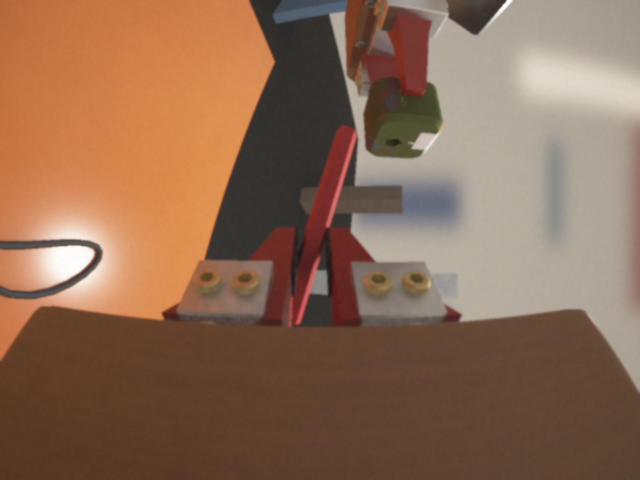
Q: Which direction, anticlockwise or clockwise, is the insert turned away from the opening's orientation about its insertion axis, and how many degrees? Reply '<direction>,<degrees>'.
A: clockwise,22
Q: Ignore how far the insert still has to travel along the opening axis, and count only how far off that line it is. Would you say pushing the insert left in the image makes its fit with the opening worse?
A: Yes
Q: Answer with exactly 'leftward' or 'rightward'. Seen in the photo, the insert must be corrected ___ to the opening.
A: rightward
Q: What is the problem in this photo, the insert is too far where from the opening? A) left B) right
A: A
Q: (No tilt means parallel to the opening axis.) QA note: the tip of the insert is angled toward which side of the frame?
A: Right
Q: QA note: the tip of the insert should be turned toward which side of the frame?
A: Left
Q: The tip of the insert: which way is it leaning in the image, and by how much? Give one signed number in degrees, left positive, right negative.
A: -16°
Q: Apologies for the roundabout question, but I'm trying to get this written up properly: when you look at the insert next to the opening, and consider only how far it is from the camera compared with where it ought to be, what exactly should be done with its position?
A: Move it farther from the camera
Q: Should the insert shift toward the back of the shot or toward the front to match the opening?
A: Toward the back
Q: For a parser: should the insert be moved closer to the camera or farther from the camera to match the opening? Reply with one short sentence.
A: It should be moved farther from the camera.
